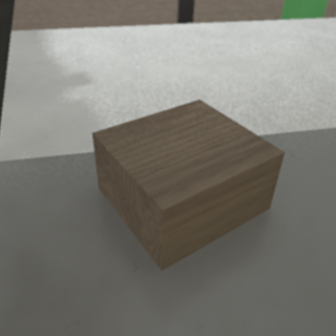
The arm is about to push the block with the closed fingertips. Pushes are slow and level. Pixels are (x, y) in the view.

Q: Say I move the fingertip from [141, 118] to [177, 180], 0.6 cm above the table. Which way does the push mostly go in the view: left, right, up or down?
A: down

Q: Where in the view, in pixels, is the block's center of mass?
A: [183, 171]

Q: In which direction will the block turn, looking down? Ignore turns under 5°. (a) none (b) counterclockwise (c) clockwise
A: a
